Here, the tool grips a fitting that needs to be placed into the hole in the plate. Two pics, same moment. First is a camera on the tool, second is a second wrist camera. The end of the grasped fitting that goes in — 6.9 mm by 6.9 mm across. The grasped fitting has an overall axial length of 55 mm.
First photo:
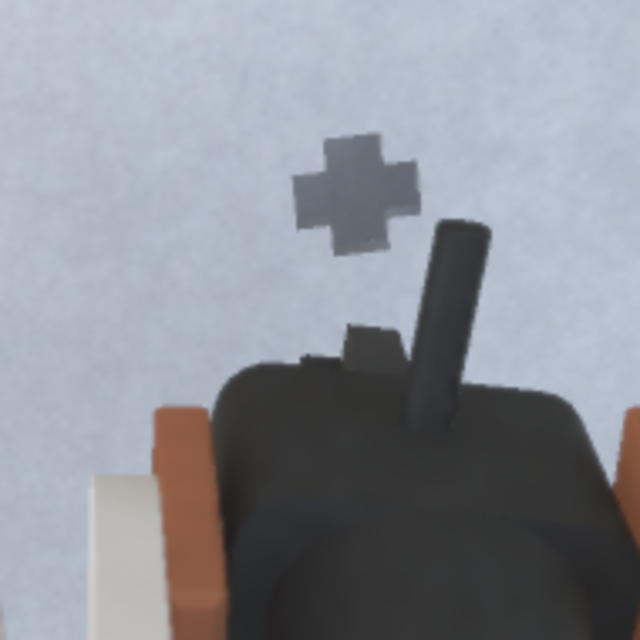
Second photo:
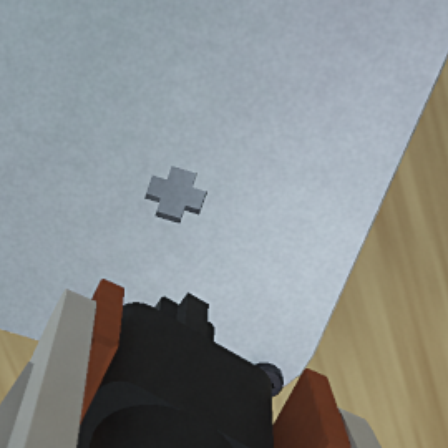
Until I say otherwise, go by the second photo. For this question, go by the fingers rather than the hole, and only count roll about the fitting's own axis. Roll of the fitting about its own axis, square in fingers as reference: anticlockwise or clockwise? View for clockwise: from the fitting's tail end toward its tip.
clockwise
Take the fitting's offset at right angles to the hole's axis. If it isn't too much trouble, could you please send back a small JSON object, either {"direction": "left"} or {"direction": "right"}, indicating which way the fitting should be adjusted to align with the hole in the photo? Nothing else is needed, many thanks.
{"direction": "left"}
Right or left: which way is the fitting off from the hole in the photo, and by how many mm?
Right, 2.8 mm
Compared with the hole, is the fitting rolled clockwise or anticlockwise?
clockwise
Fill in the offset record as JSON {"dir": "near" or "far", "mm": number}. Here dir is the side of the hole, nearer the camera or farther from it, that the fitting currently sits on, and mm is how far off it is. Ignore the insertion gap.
{"dir": "far", "mm": 1.6}
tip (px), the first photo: (359, 380)
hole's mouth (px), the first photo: (357, 195)
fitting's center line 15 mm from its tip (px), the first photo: (395, 510)
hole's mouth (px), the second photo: (175, 195)
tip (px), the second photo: (182, 316)
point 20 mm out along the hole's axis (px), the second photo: (165, 261)
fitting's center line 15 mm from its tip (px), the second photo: (173, 392)
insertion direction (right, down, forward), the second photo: [0.14, -0.45, 0.88]
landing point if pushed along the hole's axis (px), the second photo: (195, 208)
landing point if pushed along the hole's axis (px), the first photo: (306, 185)
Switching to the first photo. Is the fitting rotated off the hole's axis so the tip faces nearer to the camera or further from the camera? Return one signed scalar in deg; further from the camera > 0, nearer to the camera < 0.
0
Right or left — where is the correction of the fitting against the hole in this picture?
Right
